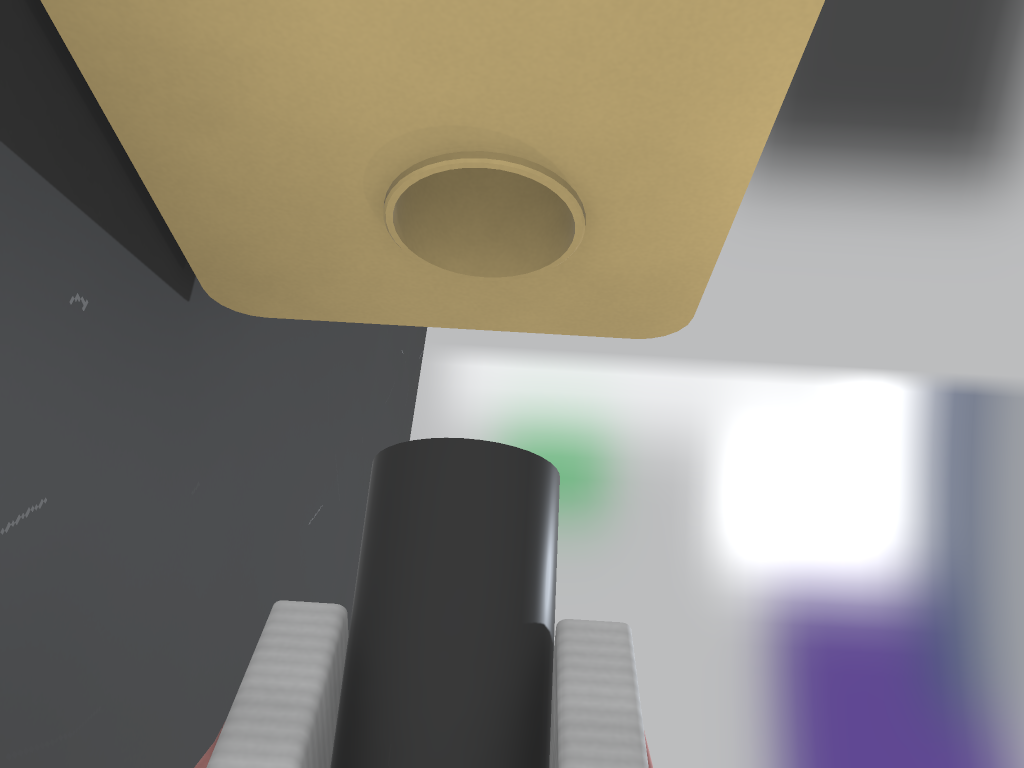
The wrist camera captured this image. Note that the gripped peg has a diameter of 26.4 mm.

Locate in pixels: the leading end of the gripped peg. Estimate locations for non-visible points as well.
(466, 473)
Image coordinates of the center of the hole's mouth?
(484, 227)
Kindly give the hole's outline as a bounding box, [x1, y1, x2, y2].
[392, 167, 575, 277]
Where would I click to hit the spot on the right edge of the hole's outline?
(574, 235)
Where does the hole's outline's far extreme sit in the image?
(480, 276)
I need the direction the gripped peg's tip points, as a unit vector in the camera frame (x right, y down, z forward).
[0.06, -0.90, 0.44]
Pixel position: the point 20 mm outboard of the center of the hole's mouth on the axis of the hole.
(474, 344)
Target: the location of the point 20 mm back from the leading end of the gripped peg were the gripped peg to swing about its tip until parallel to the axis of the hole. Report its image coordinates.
(454, 618)
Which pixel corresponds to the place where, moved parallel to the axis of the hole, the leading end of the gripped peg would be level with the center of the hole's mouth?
(484, 257)
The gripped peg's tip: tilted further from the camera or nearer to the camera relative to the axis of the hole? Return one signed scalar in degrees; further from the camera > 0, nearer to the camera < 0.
0
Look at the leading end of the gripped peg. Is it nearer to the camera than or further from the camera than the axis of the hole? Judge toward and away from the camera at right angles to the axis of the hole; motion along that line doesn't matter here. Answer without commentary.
further
